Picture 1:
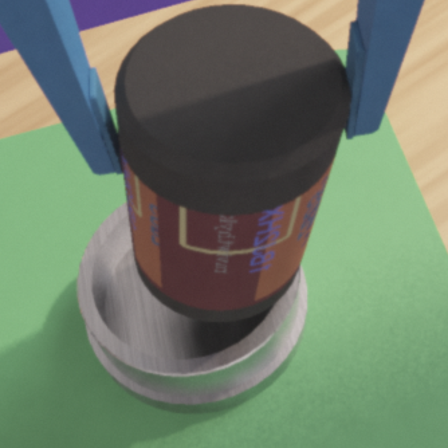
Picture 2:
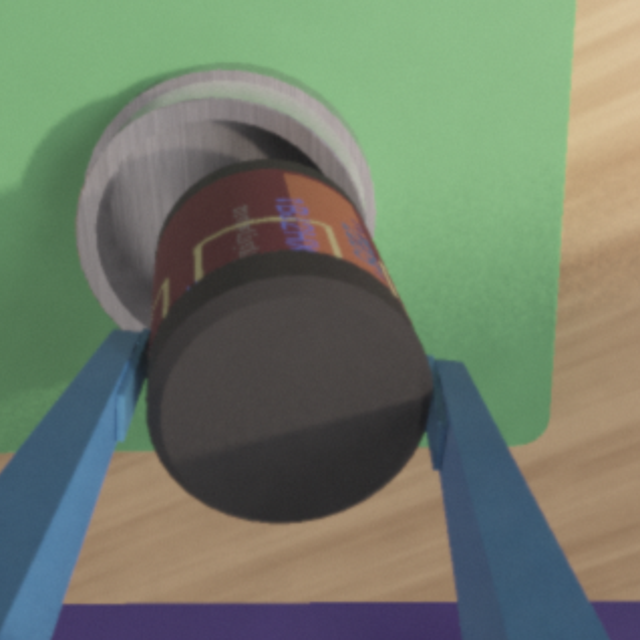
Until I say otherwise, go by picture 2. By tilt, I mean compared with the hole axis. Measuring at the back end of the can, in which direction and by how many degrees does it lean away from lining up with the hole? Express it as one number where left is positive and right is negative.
-8°

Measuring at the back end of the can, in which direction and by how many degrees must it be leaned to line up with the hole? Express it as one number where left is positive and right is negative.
+8°

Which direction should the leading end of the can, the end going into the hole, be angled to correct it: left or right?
right

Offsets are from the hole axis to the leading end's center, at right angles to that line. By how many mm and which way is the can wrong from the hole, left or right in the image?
8.1 mm right

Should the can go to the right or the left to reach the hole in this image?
The left

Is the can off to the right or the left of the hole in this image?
The right
